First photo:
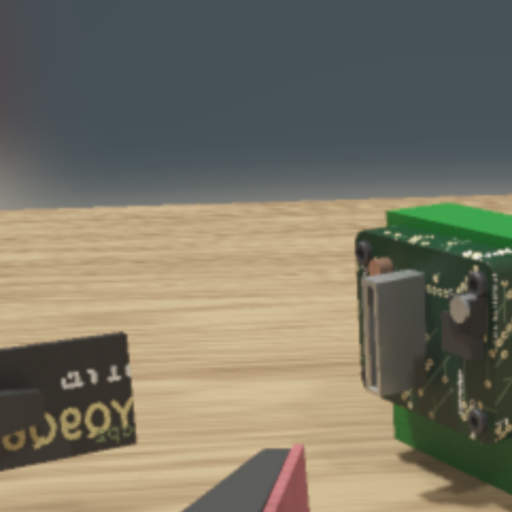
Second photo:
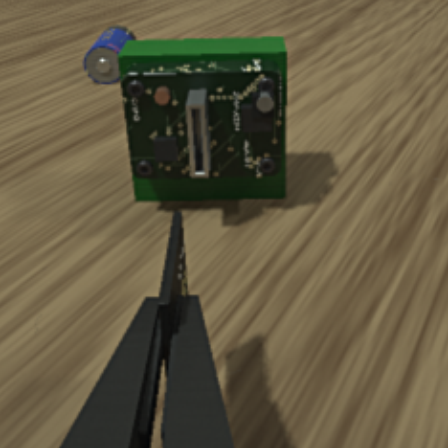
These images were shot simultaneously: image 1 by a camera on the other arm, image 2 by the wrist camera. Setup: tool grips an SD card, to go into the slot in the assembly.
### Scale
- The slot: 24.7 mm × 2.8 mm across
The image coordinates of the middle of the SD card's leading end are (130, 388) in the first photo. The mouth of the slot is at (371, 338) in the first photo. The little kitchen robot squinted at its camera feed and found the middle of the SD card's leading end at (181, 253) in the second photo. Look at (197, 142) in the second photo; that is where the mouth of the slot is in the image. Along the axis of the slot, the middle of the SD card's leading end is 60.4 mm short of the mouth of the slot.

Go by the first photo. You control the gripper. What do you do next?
It's lined up and straight, so slide it straight in.
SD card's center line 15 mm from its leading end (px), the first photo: (60, 400)
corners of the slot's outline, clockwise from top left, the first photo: (365, 286), (372, 288), (376, 389), (370, 386)
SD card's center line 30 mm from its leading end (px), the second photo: (169, 345)
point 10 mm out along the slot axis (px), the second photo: (195, 155)
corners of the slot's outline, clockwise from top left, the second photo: (191, 109), (199, 109), (203, 173), (195, 173)
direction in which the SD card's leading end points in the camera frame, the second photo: [-0.03, -0.37, 0.93]
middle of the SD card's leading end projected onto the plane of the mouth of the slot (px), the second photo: (198, 142)
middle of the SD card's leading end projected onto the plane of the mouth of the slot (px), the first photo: (371, 338)
